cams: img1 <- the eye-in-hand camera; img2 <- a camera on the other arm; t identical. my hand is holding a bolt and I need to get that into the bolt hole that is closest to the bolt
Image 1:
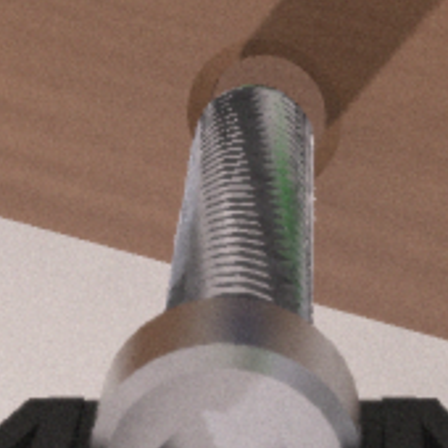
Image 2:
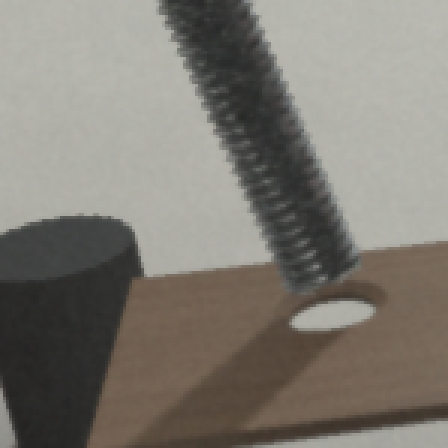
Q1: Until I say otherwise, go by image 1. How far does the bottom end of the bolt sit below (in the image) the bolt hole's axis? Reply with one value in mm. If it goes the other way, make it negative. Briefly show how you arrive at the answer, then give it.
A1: Tip at (254, 138), bolt hole at (264, 118)
Gap along the axis ≈ 3.4 mm
Pushed straight in, it lands at (263, 129)
Its miss has a component of 10.9 px toward the bottom of the picture
Scale that way ≈ 11.63 px/mm
Offset = 10.9 / 11.63 = 0.9 mm
Answer: 0.9

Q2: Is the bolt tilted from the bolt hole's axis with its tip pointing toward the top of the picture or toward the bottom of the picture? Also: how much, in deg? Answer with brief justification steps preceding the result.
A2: Tip at (254, 138)
50 mm back along its center line: (229, 424)
If it were straight, that would be at (52, 350)
The difference has a component of 68.1 px toward the bottom of the picture
At about 15.78 px/mm, that's 68.1 / 15.78 = 4.3 mm
Its tail end leans asin(4.3 / 50) = 5° that way, so its tip points toward the top of the picture
Answer: 5° up

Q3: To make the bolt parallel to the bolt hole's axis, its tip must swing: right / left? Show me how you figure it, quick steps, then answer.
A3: Tip at (254, 138)
50 mm back along its center line: (229, 424)
If it were straight, that would be at (52, 350)
The difference has a component of 168.9 px right
At about 16.4 px/mm, that's 168.9 / 16.4 = 10.3 mm
Its tail end leans asin(10.3 / 50) = 12° that way, so its tip points left
Answer: right
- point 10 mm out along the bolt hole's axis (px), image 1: (234, 148)
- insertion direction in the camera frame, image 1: [0.21, -0.36, 0.91]
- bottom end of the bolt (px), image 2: (324, 275)
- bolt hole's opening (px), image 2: (330, 304)
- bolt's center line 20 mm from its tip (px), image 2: (256, 121)
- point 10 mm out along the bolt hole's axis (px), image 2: (316, 226)
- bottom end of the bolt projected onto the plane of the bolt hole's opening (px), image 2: (329, 301)

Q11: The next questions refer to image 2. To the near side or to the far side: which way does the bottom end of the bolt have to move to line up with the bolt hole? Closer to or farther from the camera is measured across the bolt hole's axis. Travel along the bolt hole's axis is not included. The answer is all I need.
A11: near side

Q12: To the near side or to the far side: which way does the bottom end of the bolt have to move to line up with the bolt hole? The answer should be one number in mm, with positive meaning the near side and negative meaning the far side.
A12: 0.9
